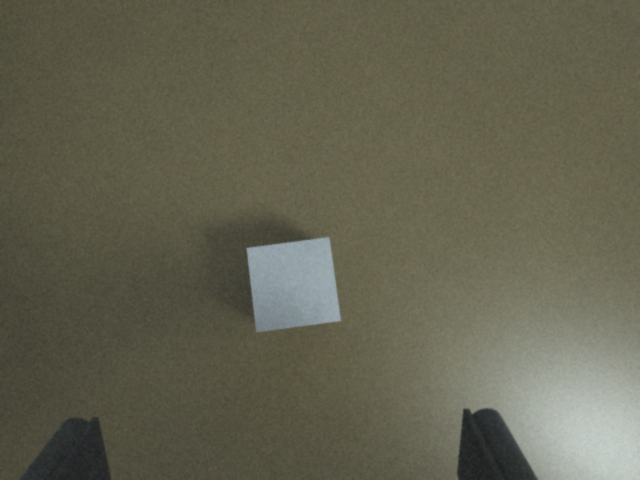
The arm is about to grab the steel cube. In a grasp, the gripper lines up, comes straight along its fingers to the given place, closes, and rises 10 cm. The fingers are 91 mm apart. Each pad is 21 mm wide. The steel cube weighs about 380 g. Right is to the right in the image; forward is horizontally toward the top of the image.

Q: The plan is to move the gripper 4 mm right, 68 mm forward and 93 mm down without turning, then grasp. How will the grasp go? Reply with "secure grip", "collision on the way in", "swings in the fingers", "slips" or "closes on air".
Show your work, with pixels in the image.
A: Open fingertips: [214, 234] and [402, 230]
Their height above the table: 18 mm
Way in: clear.
The fingers overlap it by 26 mm from their tips.
Width at the pads: 36 mm
Once gripped, the pads press on it head-on.
Weight: about 380 g
Center of mass: [295, 285]
The pads can hold that.
Answer: secure grip

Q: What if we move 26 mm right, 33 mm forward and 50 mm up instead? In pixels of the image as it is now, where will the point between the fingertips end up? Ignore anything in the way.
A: [428, 329]

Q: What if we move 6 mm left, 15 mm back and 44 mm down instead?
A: [276, 448]
